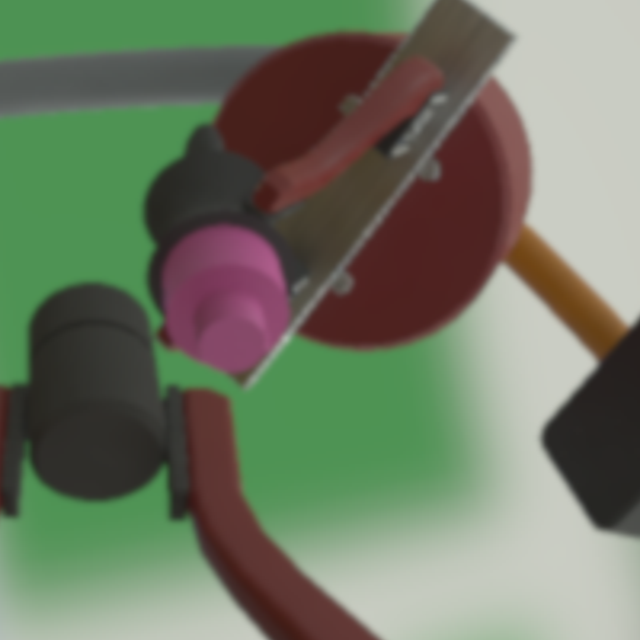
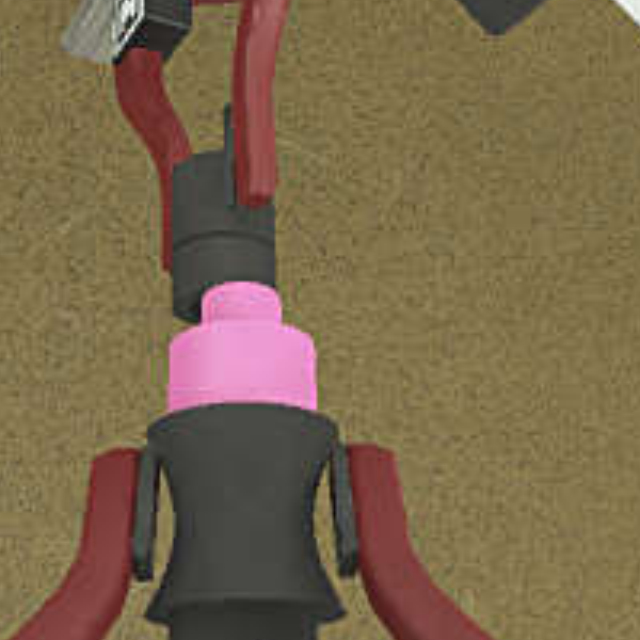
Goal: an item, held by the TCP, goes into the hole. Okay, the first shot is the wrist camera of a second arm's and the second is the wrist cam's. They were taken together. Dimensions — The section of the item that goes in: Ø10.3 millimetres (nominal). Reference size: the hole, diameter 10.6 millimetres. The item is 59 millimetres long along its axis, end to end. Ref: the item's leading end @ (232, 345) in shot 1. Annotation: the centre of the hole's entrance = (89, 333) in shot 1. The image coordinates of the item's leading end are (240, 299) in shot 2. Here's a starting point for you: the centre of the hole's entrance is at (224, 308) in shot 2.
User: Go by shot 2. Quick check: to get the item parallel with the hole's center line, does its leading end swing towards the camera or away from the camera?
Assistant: Towards
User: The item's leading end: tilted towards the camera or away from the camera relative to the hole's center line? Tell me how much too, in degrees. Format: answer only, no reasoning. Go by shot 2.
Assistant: Away, 4 deg
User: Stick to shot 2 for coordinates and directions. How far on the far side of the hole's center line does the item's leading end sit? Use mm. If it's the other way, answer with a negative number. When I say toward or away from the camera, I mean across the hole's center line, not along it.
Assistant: -22
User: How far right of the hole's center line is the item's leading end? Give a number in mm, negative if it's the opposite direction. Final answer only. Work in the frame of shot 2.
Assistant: +2
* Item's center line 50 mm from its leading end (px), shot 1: (206, 189)
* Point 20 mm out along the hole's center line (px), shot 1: (83, 252)
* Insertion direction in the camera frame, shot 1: [0.03, 0.66, -0.75]
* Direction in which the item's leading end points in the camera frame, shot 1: [-0.04, 0.63, -0.77]
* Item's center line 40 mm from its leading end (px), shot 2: (245, 605)
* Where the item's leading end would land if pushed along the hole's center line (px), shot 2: (239, 245)
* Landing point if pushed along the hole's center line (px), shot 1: (241, 379)
